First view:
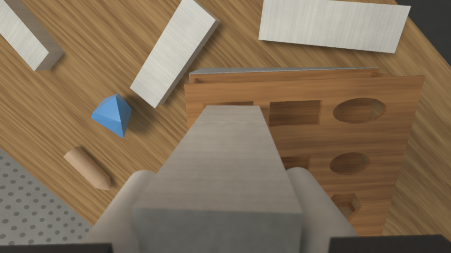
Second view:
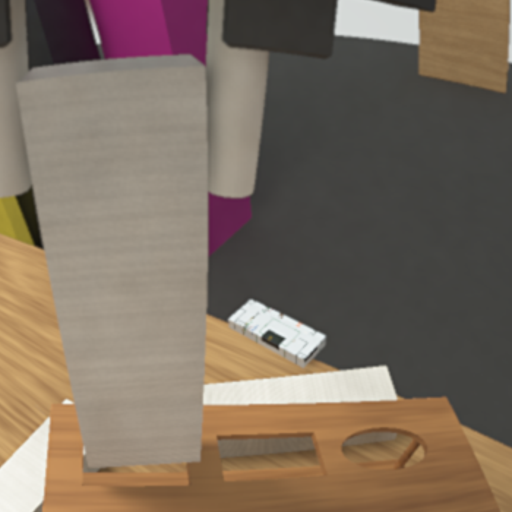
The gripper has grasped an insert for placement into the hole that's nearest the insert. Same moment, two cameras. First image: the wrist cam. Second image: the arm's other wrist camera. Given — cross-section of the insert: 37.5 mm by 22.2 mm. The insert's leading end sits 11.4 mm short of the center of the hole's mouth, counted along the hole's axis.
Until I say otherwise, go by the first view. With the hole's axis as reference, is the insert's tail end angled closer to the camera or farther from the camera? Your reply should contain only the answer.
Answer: Closer

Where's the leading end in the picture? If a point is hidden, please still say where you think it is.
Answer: (232, 120)

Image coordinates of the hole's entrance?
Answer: (229, 116)

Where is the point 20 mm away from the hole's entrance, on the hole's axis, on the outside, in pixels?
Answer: (231, 125)

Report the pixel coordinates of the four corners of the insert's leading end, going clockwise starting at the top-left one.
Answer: (206, 105), (259, 105), (258, 135), (207, 134)

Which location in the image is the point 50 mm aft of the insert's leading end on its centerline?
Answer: (229, 144)

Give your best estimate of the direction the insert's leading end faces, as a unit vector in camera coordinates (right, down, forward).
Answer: [0.06, -0.28, 0.96]

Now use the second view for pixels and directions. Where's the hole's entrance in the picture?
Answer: (135, 458)

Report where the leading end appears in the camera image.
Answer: (143, 439)

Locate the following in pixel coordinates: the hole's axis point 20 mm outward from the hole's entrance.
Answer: (139, 426)

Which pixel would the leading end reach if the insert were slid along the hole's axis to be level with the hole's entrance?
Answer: (140, 457)

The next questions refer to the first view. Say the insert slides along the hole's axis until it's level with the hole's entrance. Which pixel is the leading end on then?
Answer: (231, 115)
